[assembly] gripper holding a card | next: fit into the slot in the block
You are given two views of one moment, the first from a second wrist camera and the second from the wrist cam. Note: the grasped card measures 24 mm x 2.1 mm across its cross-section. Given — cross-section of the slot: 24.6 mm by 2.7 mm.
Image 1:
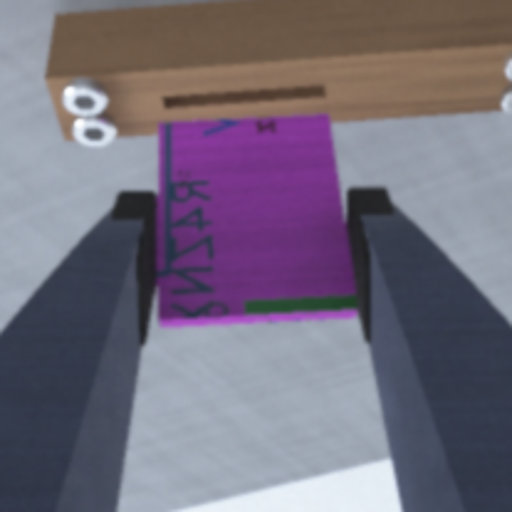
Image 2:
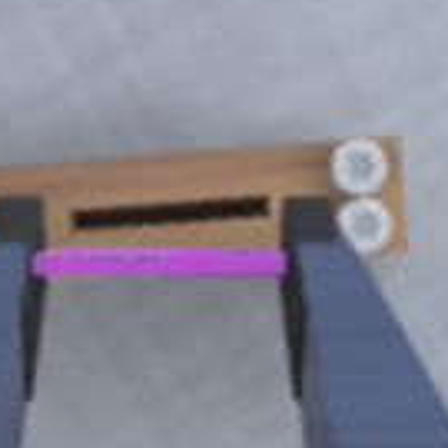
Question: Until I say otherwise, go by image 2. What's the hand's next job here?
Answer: Tilt the card's back end 2 degrees right, pivoting on its leading end. Twist it 4 degrees counterclockwise, as seen from its back end. Shift the card 5.5 mm up in the image. Then guide it straight in.
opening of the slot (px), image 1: (243,96)
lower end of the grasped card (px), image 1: (243,122)
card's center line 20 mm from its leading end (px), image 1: (252,237)
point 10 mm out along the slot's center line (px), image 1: (244,148)
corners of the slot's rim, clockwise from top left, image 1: (161,96), (325,84), (326,97), (164,108)
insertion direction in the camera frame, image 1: [0.00, -0.71, 0.70]
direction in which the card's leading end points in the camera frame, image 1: [-0.04, -0.69, 0.73]
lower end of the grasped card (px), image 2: (170,257)
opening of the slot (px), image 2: (170,213)
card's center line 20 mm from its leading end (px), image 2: (163,261)
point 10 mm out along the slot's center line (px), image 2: (170,209)
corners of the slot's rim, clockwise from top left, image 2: (69,209), (268,194), (270,216), (71,231)
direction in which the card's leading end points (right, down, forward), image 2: [0.04, -0.02, 1.00]
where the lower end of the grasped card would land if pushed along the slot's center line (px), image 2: (170,258)
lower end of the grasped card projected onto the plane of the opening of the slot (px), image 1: (243,71)
